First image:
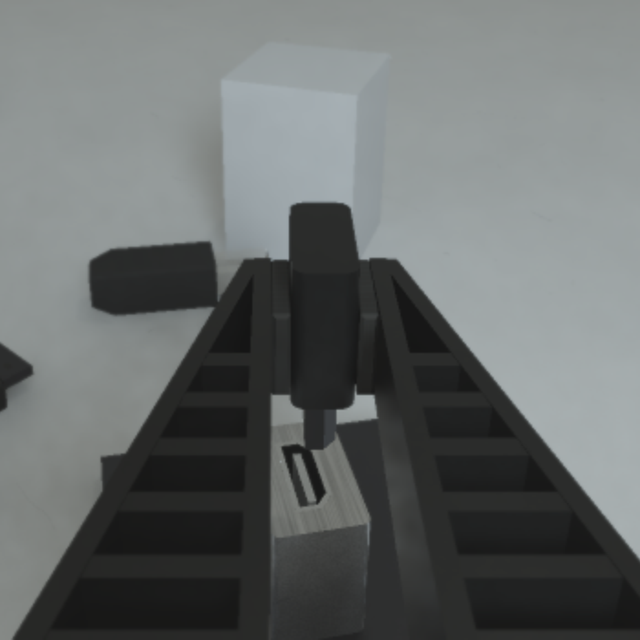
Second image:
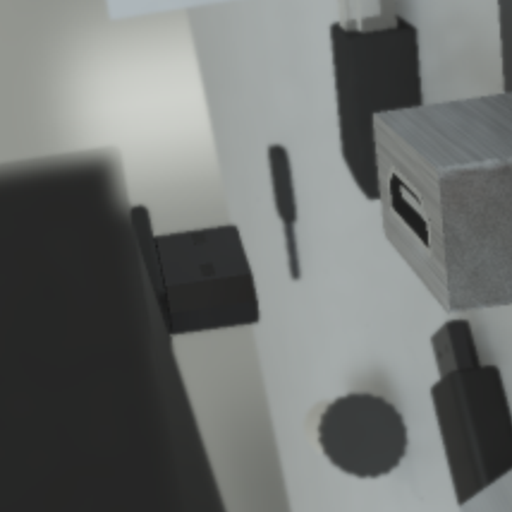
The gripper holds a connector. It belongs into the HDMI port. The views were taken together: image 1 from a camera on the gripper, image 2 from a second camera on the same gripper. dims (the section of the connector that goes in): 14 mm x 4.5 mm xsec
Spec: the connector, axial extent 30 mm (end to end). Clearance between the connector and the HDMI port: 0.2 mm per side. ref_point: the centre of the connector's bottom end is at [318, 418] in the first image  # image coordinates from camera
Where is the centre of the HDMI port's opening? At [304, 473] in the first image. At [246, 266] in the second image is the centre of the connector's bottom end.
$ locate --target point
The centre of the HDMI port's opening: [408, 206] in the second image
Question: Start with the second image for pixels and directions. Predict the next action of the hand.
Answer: Roll the connector 12° anticlockwise, as seen from its back end. Shift the connector 0.4 cm toward the top of the picture and 0.9 cm further from the camera. Then slide it straight in.
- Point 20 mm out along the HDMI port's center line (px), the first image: [306, 375]
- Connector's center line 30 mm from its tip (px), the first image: [322, 238]
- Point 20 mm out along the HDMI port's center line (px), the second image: [227, 232]
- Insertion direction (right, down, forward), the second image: [0.99, -0.15, -0.08]
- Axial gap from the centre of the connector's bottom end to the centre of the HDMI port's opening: 1.9 cm
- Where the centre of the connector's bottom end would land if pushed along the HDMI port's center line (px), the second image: [434, 238]
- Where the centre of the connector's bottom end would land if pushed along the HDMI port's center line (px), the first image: [315, 516]
